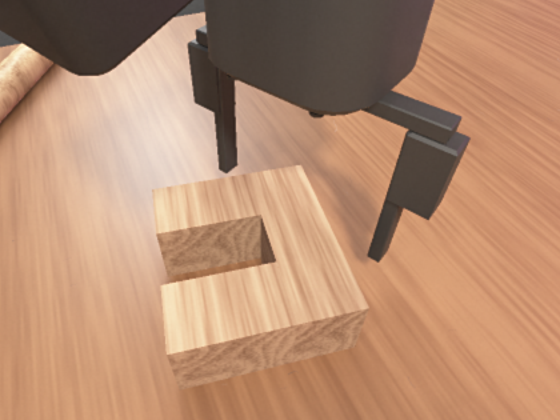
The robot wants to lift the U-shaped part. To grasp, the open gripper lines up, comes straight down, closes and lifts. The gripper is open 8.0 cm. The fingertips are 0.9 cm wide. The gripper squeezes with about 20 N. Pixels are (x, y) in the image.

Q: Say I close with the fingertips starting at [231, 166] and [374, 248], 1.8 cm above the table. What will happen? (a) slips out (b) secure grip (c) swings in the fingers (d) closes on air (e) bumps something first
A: a
